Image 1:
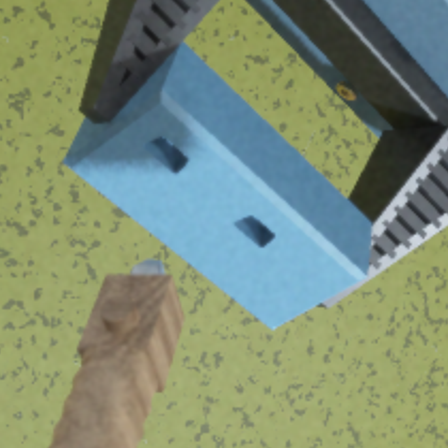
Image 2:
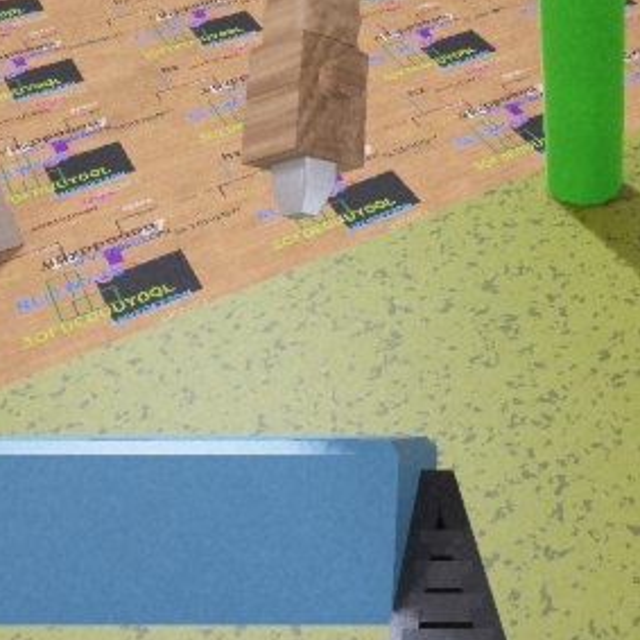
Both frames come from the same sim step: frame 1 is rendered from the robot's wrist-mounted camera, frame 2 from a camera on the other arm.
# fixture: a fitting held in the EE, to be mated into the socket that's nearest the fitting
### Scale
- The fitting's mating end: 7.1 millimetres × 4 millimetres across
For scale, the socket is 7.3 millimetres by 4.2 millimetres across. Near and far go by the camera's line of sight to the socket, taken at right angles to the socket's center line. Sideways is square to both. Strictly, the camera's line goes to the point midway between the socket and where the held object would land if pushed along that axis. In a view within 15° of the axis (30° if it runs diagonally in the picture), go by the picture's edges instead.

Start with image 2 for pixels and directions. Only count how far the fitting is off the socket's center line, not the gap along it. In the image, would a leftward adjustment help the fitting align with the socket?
No
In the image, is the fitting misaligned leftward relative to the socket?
Yes
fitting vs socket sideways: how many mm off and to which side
4 mm, left
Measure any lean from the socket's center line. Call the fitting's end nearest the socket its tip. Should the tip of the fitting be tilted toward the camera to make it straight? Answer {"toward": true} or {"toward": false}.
{"toward": false}
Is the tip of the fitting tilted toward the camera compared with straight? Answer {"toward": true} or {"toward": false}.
{"toward": true}
